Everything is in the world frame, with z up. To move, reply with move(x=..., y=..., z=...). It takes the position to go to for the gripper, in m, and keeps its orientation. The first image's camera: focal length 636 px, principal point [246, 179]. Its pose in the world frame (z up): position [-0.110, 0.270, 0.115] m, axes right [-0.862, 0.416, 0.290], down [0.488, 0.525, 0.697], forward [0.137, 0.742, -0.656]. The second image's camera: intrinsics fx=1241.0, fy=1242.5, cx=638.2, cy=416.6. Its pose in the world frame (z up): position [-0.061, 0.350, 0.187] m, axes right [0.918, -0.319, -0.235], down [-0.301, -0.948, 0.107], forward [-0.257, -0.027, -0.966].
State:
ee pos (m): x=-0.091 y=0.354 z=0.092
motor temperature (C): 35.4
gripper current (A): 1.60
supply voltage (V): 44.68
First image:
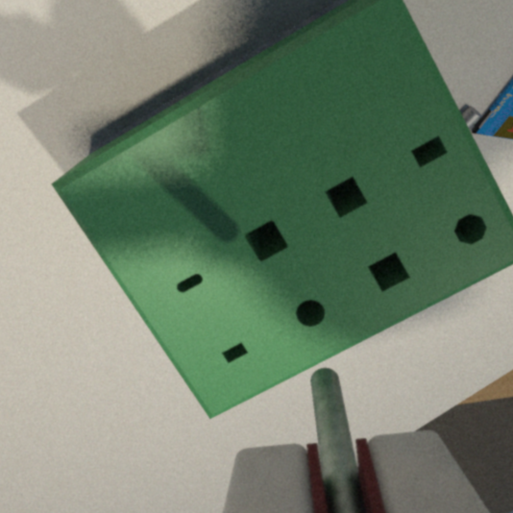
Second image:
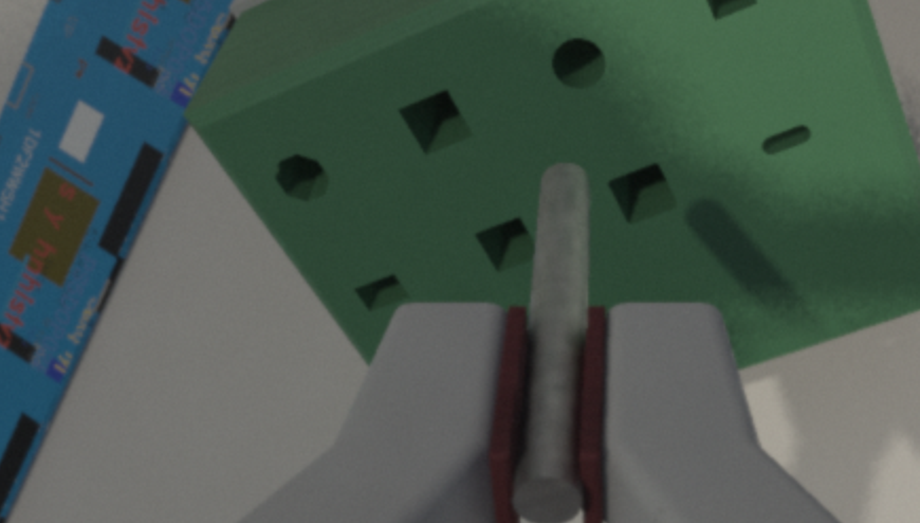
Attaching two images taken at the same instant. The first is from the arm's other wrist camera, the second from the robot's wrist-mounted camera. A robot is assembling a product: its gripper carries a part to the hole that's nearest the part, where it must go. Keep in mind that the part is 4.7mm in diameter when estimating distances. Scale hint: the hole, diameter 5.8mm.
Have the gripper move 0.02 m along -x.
move(x=-0.111, y=0.354, z=0.092)
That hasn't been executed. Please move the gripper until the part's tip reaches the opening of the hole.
move(x=-0.091, y=0.369, z=0.072)
